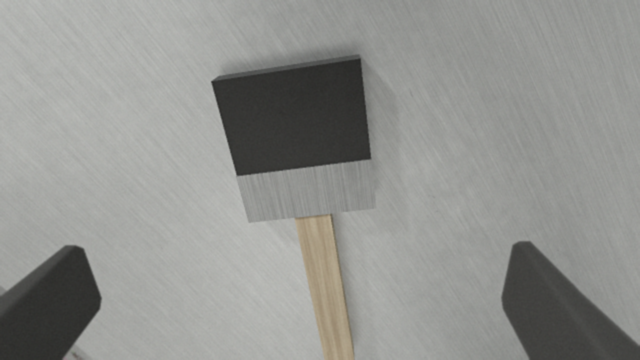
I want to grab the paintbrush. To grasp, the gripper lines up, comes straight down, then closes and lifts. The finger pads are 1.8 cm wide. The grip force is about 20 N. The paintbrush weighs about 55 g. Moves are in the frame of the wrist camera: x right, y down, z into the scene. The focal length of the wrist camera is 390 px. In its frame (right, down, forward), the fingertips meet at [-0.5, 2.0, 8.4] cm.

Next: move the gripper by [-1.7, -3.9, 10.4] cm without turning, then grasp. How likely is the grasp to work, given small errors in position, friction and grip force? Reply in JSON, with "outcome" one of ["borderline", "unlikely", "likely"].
{"outcome": "borderline"}
